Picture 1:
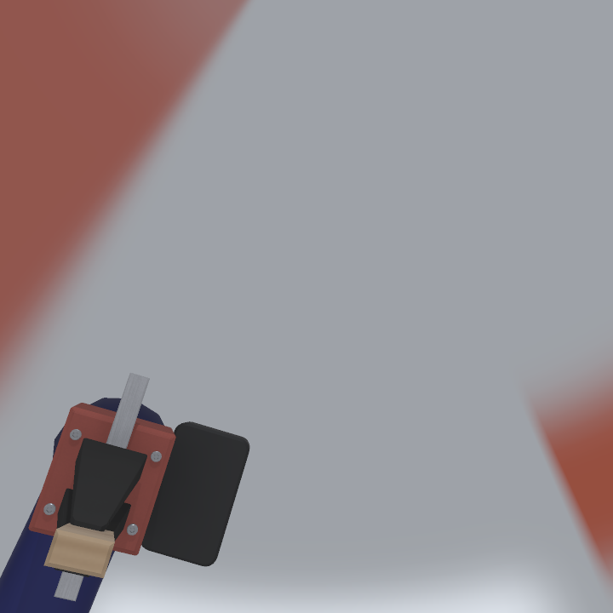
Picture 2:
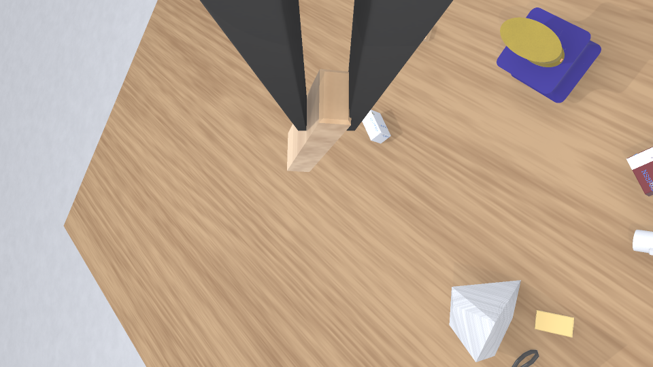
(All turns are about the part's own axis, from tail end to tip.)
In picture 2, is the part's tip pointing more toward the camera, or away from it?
Away
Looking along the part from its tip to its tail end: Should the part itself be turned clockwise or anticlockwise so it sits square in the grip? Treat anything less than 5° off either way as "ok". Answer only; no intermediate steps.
ok
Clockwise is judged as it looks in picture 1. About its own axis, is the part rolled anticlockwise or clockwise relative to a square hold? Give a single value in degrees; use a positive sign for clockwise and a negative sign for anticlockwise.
-1
